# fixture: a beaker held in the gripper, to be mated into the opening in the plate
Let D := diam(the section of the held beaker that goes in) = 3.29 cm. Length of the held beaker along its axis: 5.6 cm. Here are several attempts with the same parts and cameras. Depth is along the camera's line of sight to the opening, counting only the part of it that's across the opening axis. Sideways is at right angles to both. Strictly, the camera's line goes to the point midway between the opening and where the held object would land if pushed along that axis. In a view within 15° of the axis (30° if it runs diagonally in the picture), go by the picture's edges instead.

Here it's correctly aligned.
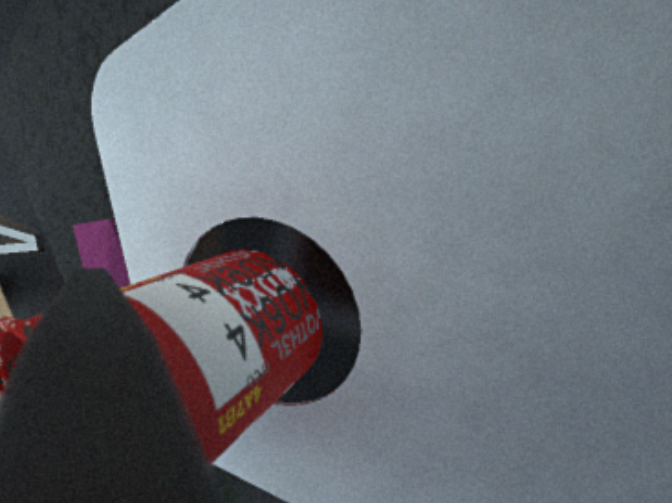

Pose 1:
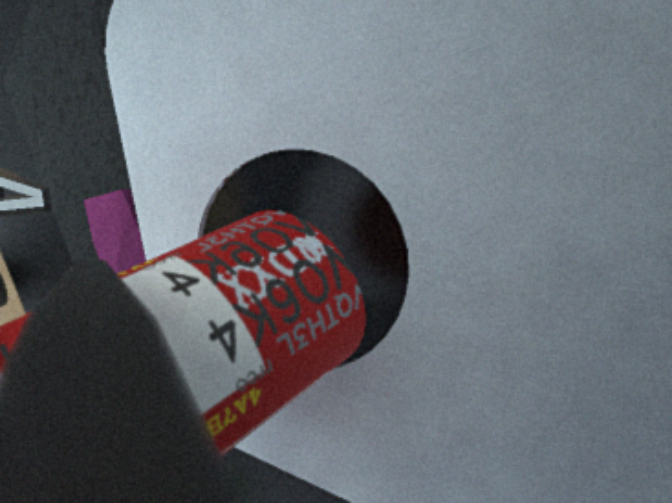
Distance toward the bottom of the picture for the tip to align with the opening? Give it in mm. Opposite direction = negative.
-4
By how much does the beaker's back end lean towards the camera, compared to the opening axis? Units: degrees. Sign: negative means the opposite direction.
-17
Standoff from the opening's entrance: 5 mm

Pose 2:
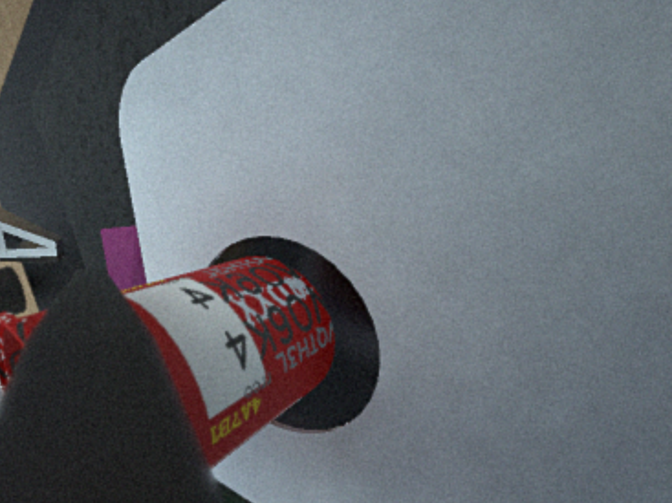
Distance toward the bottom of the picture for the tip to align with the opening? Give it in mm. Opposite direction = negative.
3
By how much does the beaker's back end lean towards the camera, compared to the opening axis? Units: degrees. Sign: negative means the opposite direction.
0
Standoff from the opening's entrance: 0 mm

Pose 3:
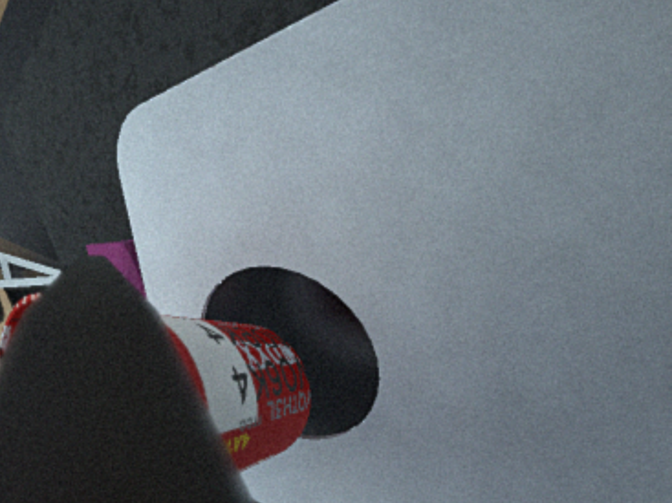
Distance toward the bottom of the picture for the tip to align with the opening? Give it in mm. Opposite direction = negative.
-3
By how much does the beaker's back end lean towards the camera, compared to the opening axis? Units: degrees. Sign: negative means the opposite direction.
14
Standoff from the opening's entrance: 9 mm

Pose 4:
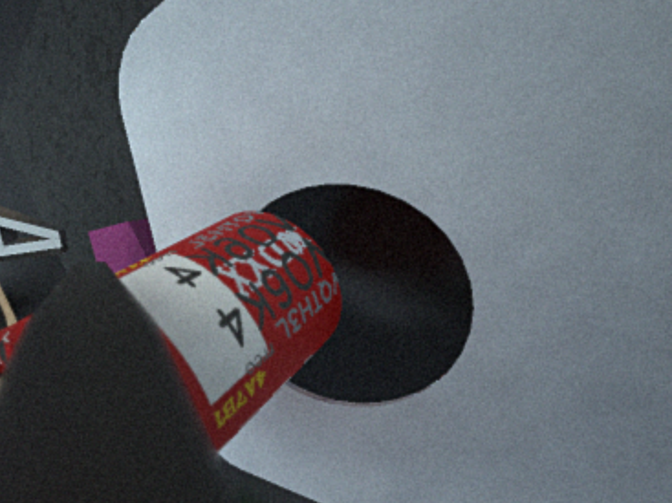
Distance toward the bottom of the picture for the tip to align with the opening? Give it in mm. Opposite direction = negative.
10
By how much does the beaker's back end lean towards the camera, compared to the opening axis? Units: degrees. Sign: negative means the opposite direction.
-11
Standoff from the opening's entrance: 3 mm

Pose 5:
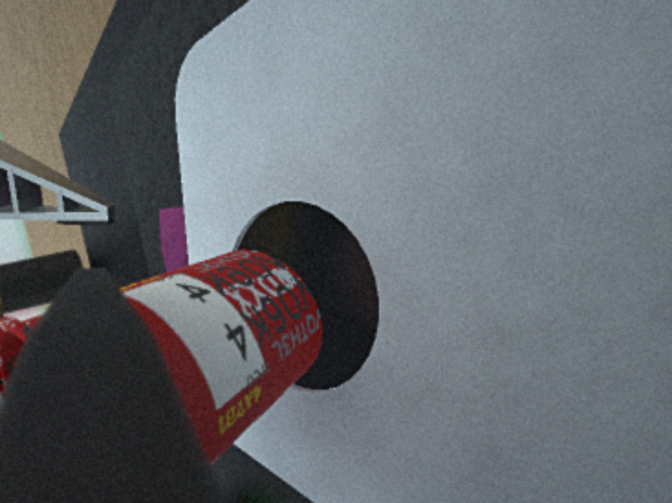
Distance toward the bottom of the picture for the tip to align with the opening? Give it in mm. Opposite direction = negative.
-2
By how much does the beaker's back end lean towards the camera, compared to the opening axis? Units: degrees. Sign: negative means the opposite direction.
12
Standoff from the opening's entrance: 13 mm
